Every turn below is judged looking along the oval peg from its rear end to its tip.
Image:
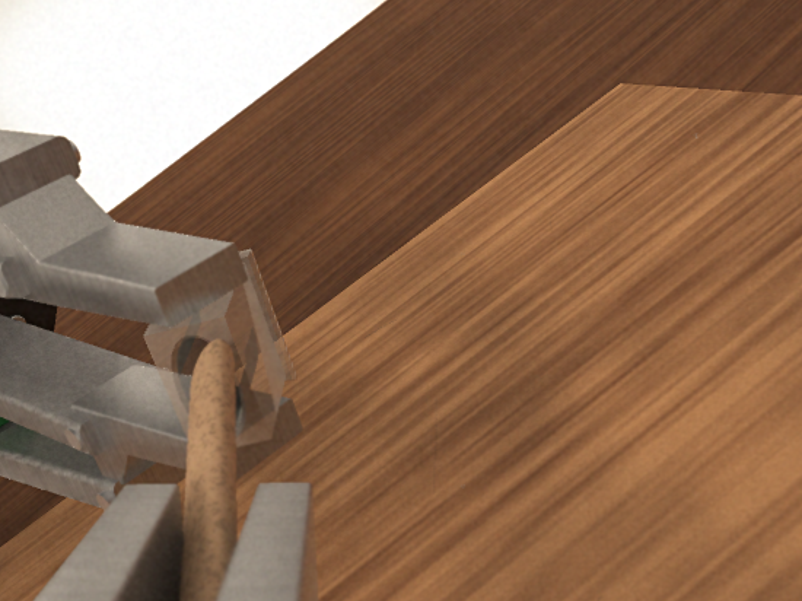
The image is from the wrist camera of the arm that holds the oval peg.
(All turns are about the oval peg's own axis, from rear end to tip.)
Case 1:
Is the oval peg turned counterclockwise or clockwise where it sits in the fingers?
Clockwise

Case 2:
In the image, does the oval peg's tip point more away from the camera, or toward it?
Away
